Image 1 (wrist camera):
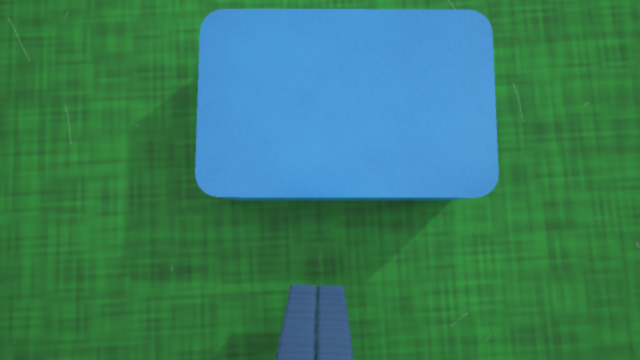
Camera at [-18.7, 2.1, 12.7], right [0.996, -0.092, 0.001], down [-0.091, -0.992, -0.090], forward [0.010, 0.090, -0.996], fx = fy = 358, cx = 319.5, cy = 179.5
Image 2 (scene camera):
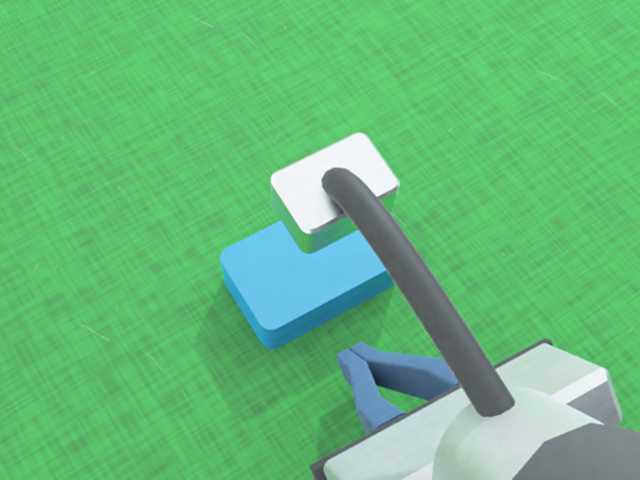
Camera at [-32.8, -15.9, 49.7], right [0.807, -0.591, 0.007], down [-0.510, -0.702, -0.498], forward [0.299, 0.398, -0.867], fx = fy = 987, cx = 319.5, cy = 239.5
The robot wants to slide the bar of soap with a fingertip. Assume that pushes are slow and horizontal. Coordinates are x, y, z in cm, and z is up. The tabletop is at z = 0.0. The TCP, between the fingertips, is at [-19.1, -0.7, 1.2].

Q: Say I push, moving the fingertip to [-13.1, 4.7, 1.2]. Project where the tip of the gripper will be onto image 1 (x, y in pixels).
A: [483, 116]

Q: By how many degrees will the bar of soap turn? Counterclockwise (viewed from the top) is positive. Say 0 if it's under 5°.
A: 30

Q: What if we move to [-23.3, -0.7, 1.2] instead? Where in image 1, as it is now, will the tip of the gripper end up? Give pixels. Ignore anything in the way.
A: [181, 314]
